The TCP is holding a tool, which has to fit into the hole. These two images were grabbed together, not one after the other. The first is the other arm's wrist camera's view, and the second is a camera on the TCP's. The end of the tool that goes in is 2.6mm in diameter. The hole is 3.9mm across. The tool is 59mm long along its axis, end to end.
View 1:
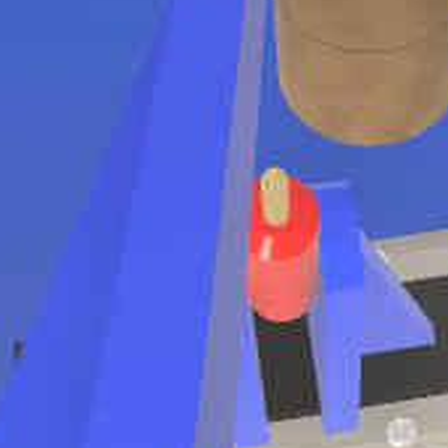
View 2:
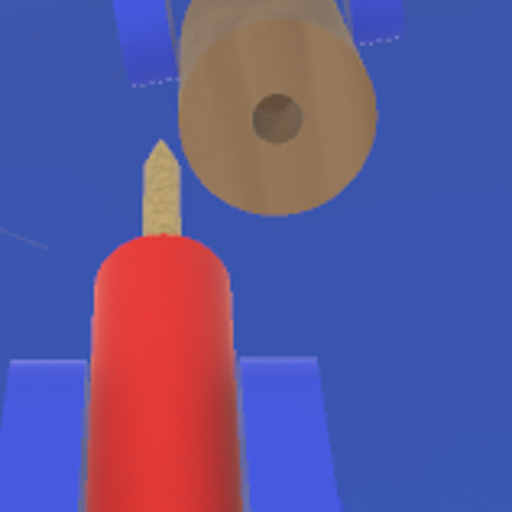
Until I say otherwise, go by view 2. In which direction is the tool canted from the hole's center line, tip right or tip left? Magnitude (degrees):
Left, 1 degree
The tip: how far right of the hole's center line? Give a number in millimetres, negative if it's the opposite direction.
-8.9
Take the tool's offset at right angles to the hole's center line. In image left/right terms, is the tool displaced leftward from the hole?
Yes
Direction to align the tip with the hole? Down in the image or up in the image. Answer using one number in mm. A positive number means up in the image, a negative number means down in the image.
-0.9
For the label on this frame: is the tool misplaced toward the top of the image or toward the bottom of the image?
Top
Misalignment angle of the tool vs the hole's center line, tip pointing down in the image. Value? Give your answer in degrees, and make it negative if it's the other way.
-17
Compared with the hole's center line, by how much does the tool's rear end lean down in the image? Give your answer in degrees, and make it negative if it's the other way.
17
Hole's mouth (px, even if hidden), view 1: (369, 68)
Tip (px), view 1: (273, 170)
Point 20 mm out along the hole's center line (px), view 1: (368, 190)
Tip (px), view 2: (161, 142)
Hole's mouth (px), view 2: (277, 119)
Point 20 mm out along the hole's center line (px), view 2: (289, 179)
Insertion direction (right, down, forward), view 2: [0.04, -0.38, 0.93]
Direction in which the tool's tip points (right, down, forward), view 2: [0.02, -0.64, 0.77]
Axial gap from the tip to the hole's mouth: 12.5 mm
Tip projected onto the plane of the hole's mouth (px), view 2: (163, 107)
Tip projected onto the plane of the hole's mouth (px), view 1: (267, 92)
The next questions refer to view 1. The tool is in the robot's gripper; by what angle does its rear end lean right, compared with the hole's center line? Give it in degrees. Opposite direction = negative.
-1
